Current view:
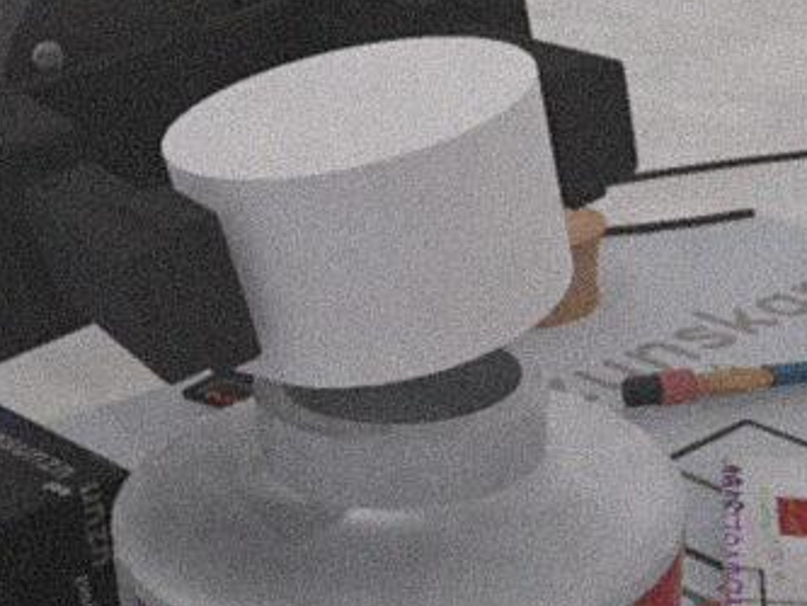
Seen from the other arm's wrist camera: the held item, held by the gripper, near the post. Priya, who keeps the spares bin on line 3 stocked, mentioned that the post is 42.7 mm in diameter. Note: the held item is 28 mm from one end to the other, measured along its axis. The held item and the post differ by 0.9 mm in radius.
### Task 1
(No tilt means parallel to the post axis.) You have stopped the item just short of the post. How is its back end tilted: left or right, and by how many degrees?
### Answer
Left, 11°
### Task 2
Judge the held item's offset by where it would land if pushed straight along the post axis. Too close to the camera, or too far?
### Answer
Too close.
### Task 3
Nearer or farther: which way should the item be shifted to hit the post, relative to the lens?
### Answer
Farther
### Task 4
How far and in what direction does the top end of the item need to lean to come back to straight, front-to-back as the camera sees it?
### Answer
6° away from the camera
